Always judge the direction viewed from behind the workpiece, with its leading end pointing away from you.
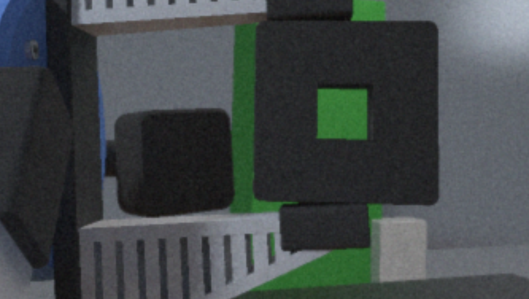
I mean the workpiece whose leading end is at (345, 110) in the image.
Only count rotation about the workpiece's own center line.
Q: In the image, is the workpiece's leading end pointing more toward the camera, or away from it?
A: toward
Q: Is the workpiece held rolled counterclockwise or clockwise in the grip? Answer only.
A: counterclockwise
